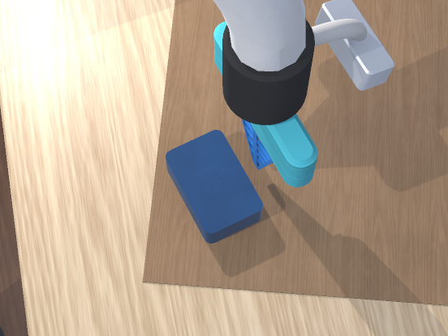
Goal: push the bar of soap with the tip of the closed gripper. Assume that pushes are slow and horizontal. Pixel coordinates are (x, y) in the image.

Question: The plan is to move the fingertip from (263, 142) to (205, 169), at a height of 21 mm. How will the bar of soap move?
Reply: It slides, and turns counterclockwise by about 20° (seen from above).
